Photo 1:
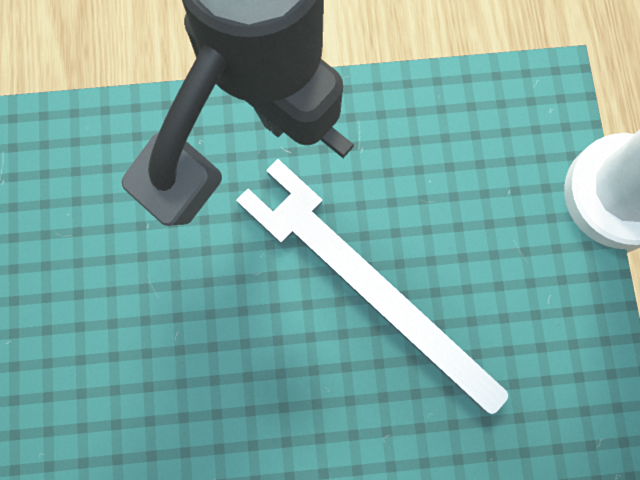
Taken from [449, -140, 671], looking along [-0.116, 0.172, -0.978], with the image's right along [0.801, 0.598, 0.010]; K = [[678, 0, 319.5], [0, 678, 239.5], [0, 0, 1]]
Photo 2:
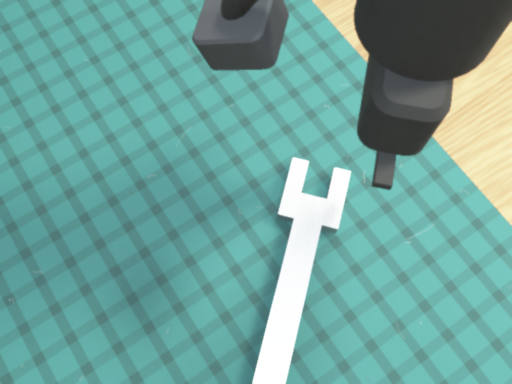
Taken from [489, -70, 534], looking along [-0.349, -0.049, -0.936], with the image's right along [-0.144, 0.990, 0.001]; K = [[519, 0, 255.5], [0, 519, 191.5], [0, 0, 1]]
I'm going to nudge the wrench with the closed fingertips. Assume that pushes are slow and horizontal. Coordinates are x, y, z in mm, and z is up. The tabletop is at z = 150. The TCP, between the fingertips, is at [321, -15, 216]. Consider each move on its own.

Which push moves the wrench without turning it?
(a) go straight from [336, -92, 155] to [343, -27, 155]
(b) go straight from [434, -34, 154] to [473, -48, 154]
(b)

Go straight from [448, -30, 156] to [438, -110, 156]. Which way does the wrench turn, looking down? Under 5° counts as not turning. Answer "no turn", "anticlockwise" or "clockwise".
clockwise

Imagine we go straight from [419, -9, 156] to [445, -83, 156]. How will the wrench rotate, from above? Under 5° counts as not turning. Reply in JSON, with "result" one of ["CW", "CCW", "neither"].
{"result": "neither"}

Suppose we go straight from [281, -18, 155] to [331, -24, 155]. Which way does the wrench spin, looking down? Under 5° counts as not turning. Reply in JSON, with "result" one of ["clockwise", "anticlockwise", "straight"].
{"result": "straight"}

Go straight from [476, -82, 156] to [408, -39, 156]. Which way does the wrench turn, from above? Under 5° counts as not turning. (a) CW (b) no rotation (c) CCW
b

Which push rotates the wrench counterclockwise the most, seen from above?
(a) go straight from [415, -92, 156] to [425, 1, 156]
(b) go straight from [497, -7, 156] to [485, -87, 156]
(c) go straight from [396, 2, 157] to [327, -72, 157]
(c)

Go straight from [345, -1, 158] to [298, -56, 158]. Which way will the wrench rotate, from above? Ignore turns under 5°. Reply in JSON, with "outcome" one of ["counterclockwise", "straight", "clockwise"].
{"outcome": "counterclockwise"}

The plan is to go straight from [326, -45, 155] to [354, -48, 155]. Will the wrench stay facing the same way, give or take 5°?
Yes.
